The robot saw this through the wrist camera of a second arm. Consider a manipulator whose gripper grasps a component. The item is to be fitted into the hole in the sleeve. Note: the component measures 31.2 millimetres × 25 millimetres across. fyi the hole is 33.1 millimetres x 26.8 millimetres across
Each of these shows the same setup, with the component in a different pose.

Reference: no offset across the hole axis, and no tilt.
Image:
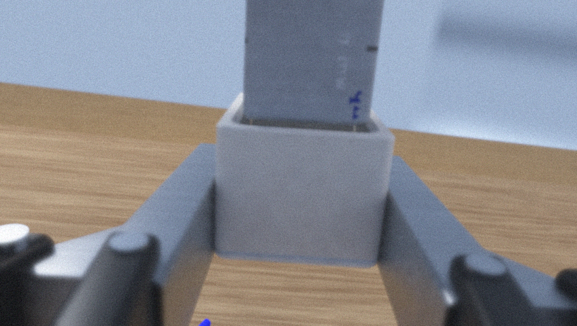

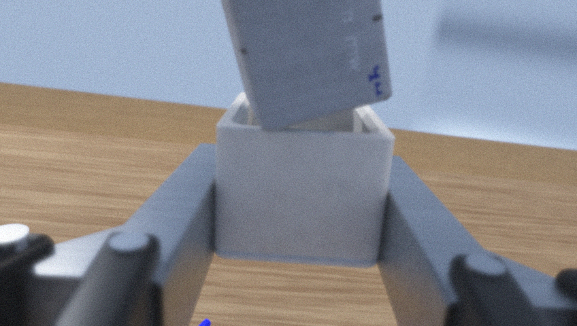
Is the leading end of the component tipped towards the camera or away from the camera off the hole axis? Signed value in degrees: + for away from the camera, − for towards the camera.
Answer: 6
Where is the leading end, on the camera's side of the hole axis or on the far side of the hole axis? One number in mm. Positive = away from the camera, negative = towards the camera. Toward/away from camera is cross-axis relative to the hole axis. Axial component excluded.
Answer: -6.0
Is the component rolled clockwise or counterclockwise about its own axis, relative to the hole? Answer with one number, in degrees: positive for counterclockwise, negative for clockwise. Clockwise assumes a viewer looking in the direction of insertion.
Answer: 12

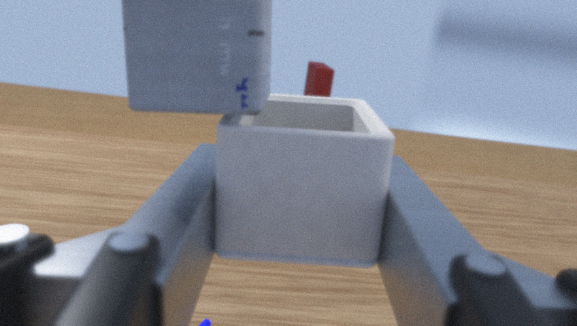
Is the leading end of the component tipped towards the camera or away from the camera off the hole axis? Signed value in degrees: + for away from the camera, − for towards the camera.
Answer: -3
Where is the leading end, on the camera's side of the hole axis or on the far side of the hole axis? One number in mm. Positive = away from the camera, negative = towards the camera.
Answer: -2.2
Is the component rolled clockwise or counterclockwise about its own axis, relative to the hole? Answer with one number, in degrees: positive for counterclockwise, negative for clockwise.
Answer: 0

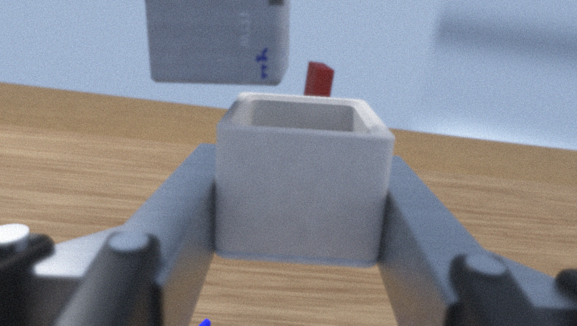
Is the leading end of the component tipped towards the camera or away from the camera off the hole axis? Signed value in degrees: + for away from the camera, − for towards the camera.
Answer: 0
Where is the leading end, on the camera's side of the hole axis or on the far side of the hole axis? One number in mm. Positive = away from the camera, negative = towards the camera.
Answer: -0.1
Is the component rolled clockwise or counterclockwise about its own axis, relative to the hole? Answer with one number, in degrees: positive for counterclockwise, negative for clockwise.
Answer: -2

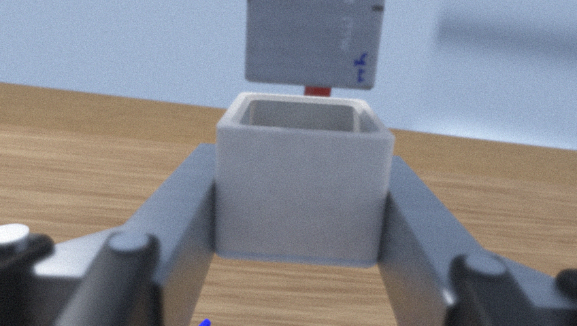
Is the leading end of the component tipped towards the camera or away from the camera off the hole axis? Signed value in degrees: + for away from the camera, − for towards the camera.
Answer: 0
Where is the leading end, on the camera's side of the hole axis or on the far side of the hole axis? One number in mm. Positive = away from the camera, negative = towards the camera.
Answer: 0.0
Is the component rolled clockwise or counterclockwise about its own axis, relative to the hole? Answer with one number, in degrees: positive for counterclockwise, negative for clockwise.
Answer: 0

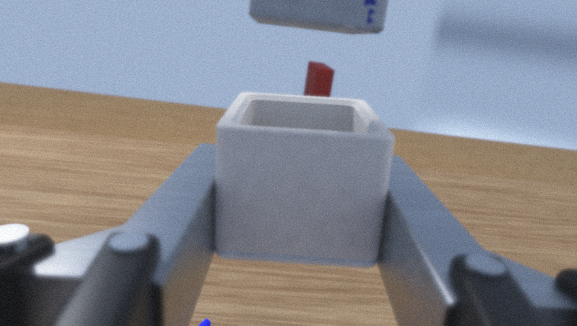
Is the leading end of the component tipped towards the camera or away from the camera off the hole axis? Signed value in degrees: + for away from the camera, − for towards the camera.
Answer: -3
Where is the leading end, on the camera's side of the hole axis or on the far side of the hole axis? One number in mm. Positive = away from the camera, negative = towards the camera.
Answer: 0.0
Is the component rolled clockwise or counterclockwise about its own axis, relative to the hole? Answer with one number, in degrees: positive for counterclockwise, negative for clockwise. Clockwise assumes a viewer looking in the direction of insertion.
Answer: 2

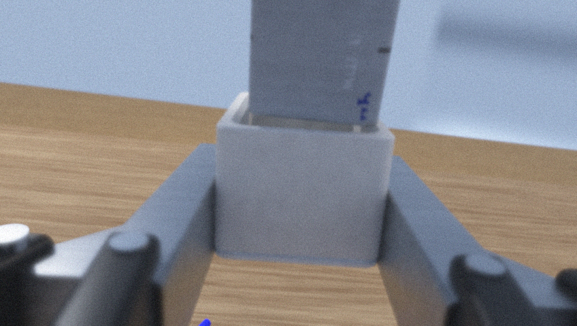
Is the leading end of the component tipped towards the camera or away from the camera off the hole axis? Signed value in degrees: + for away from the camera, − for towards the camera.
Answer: 10
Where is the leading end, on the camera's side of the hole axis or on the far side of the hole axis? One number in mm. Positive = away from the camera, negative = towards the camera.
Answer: -1.9
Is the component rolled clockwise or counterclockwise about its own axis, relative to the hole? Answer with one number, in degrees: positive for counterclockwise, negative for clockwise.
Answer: -4

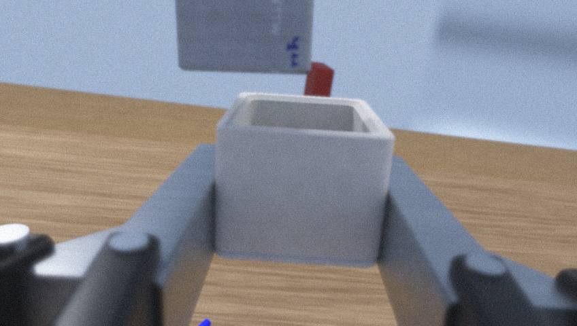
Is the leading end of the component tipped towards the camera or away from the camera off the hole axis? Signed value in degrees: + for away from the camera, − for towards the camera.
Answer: 1
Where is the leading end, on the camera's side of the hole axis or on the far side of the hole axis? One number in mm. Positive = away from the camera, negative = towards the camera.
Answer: -0.4
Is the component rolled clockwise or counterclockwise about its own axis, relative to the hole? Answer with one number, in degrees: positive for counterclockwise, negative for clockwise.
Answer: -1
